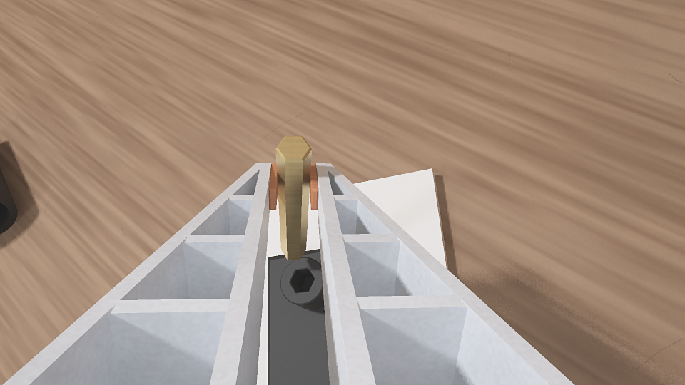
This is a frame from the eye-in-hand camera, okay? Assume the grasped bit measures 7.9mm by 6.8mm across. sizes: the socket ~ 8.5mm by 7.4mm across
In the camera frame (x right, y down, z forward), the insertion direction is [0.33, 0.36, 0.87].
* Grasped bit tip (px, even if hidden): (293, 250)
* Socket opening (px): (301, 280)
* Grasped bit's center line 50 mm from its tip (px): (293, 163)
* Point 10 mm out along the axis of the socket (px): (289, 273)
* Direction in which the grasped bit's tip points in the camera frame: [-0.08, 0.48, 0.87]
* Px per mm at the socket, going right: 2.9
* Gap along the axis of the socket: 8 mm
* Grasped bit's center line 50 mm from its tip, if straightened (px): (203, 189)
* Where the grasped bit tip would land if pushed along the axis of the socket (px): (302, 256)
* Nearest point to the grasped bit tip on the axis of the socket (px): (292, 274)
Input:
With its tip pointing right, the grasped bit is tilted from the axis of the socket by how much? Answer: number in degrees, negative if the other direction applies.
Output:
-24
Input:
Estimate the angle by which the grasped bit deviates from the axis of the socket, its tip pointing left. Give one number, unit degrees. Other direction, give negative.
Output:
24
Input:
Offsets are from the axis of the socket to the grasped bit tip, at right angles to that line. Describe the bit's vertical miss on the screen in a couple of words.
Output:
Too far up
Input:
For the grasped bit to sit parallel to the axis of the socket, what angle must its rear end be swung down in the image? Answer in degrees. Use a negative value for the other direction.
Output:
6
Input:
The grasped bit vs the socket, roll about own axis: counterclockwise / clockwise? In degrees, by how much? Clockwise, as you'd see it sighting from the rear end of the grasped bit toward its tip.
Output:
0°
